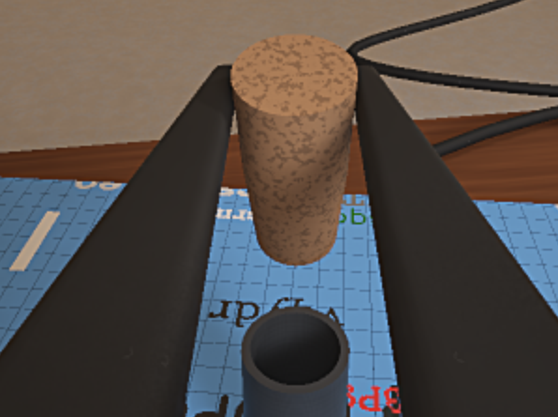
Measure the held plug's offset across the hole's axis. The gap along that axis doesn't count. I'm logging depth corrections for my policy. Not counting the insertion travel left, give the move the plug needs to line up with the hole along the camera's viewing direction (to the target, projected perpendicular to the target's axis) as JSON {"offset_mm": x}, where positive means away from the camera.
{"offset_mm": -4}
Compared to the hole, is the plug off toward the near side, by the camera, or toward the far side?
Toward the far side, 4 mm.
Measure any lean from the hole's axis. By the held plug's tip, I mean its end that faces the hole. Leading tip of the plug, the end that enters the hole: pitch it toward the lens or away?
Toward the lens
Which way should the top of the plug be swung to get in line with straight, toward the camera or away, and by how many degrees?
Away from the camera, 14°
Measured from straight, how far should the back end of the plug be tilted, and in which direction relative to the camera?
14°, away from the camera
